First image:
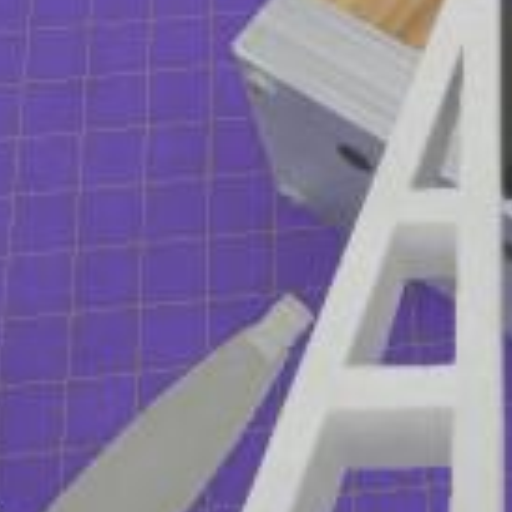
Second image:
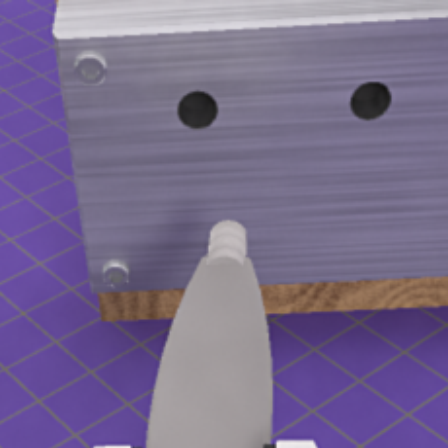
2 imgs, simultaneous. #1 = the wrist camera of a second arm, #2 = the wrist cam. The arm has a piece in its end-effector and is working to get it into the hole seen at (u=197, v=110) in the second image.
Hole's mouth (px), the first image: [354, 158]
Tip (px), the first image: [299, 306]
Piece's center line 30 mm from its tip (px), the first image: [163, 460]
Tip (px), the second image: [228, 235]
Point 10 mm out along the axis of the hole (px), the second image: [198, 141]
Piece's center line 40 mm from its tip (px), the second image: [211, 412]
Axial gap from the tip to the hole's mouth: 22.0 mm
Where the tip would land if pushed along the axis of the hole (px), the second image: [224, 162]
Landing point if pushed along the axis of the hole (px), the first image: [380, 198]
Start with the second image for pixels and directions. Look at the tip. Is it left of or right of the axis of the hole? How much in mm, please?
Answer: Right, 4.1 mm
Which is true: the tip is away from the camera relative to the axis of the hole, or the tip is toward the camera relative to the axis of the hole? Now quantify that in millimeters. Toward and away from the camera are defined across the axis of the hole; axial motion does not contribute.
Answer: Away, 9.8 mm
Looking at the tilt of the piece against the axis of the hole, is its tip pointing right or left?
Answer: Right
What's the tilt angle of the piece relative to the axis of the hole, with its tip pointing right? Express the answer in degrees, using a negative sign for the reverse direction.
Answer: 5
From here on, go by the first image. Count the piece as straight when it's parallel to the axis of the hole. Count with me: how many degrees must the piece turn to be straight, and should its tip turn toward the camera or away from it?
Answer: 2 degrees, away from the camera.
